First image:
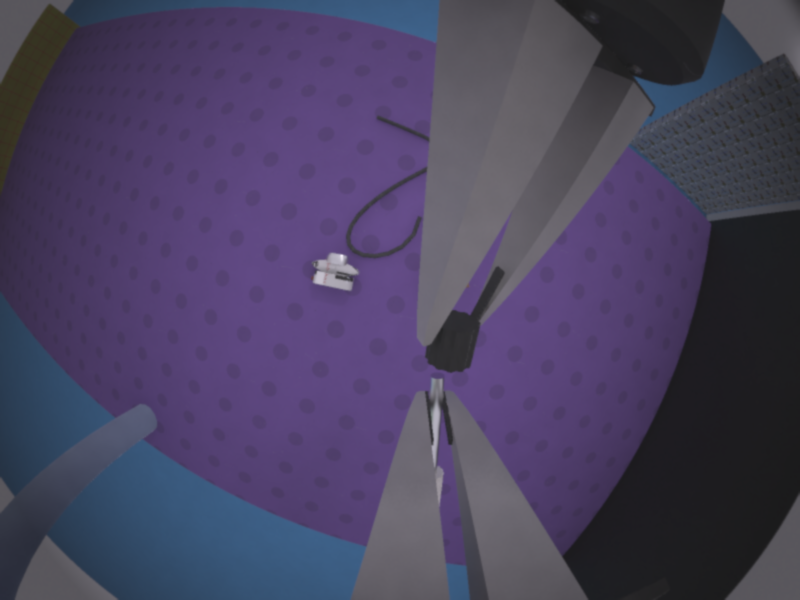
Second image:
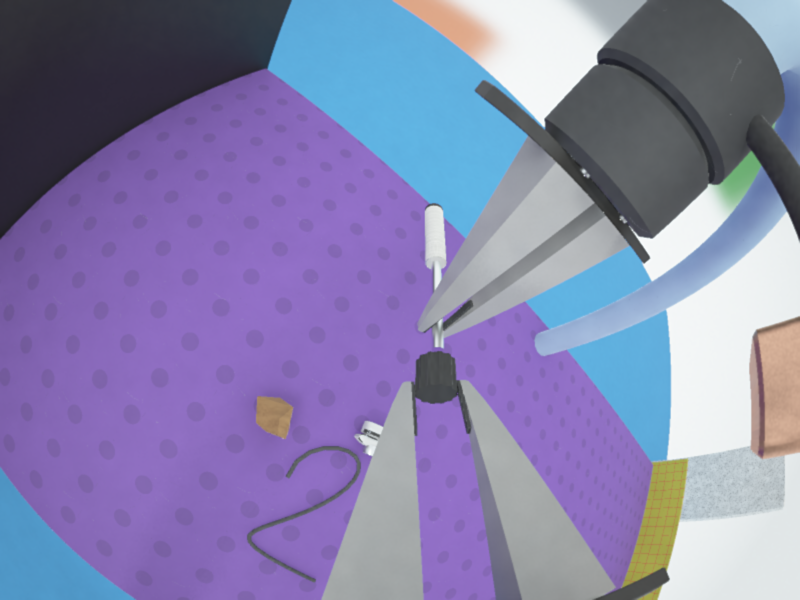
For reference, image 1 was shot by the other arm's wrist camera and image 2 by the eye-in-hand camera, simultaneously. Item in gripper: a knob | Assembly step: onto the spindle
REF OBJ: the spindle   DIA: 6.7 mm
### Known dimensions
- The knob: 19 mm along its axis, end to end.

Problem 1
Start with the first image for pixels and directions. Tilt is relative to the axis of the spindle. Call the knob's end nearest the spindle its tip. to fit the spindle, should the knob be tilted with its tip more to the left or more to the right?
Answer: right
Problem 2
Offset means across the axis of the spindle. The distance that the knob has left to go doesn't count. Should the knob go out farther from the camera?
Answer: Yes
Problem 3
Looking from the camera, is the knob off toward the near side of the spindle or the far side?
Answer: Near side
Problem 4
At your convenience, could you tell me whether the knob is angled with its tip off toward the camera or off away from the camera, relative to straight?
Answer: Away
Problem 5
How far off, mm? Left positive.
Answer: -5 mm
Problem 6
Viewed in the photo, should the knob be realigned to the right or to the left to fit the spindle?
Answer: Left
